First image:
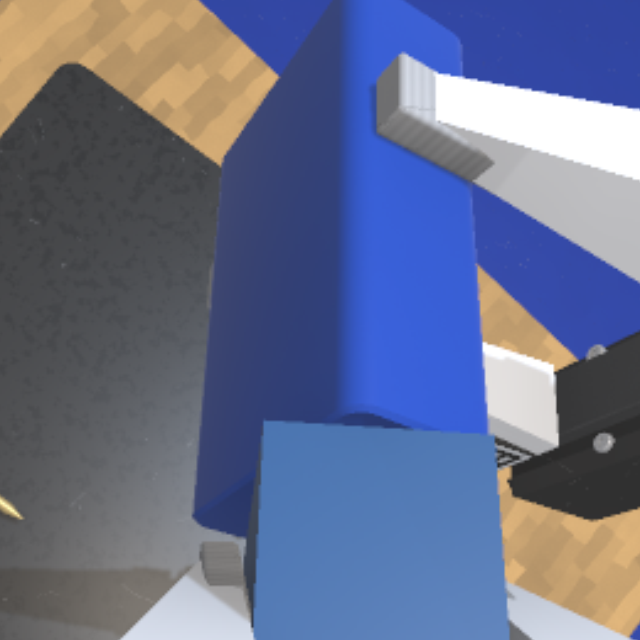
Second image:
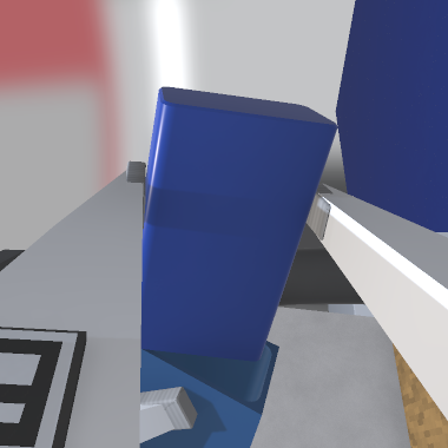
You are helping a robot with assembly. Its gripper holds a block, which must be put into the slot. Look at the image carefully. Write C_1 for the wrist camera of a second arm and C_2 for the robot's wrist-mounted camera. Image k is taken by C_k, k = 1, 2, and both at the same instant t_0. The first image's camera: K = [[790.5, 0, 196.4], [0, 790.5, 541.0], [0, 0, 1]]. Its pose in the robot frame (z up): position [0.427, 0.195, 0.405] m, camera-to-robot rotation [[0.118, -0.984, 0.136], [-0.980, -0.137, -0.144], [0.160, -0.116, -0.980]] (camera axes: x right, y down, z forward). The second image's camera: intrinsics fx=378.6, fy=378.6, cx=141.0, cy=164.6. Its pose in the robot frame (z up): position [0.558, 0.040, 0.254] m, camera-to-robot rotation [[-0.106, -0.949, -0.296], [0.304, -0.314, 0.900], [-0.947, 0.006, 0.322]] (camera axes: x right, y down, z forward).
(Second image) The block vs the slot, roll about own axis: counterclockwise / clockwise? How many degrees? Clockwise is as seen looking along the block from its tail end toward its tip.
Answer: Counterclockwise, 28°
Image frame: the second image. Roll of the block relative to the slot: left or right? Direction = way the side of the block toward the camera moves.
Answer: Right
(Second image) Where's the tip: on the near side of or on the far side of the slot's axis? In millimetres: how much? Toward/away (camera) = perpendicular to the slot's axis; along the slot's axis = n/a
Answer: Far side, 5 mm
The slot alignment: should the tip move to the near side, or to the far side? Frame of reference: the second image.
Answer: Near side
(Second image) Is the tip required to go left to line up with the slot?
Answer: No
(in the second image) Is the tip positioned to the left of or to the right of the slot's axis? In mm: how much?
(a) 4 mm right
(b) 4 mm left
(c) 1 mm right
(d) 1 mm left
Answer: b
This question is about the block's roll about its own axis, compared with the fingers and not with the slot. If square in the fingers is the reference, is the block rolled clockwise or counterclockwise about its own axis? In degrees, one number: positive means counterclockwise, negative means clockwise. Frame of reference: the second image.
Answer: 0
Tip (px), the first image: [324, 495]
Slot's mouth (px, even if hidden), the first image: [344, 509]
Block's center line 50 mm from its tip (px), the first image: [328, 253]
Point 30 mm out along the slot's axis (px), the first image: [345, 359]
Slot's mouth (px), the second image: [197, 339]
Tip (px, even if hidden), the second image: [190, 327]
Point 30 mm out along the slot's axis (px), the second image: [213, 273]
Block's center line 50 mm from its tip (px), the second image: [216, 212]
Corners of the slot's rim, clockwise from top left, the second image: [153, 290], [273, 347], [257, 407], [119, 332]
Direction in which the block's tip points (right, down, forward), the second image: [-0.13, 0.92, 0.37]
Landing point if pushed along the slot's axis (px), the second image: [190, 327]
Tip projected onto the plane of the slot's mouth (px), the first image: [324, 496]
